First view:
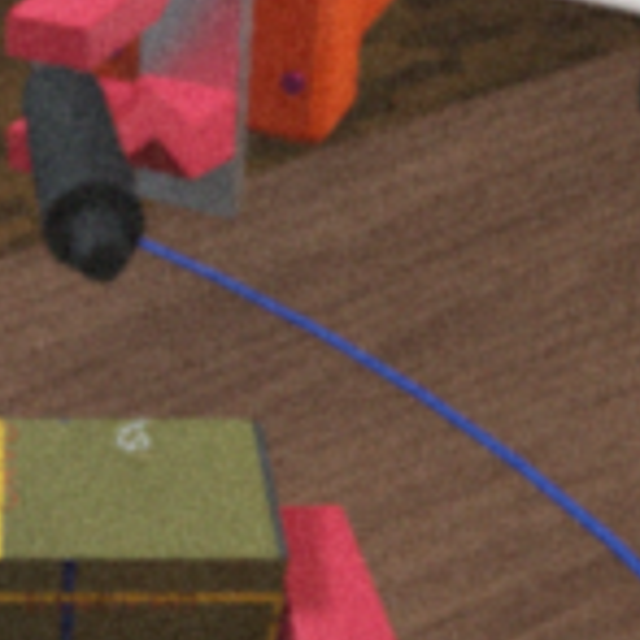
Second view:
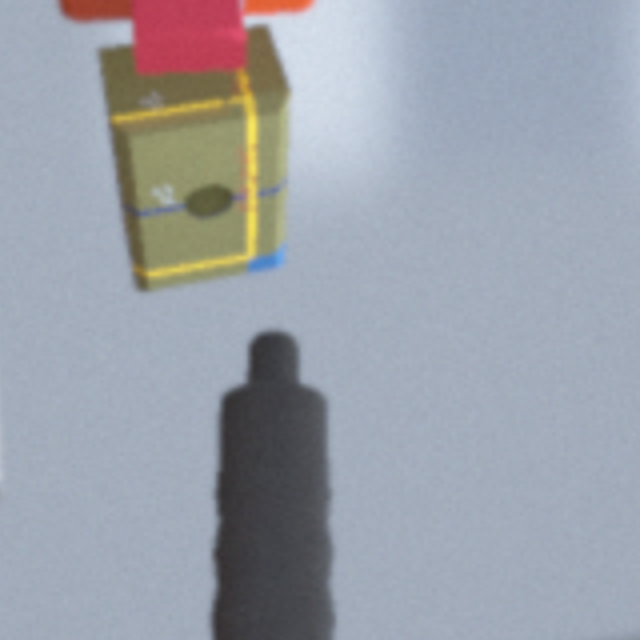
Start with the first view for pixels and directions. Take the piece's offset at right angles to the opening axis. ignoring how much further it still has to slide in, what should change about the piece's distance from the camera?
make it farther

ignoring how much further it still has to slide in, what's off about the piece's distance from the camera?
it's too close

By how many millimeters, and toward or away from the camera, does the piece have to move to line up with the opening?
2.5 mm away from the camera.

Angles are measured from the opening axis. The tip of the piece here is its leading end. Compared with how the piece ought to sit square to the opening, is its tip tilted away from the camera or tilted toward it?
Toward it

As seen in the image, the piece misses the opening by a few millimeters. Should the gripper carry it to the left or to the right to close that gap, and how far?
To the left, 6.2 mm

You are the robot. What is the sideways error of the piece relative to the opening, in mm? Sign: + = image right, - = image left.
+6.2 mm

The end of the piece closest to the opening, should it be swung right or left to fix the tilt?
It should be swung left.

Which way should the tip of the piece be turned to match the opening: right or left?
Left

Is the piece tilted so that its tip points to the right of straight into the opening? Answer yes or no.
yes
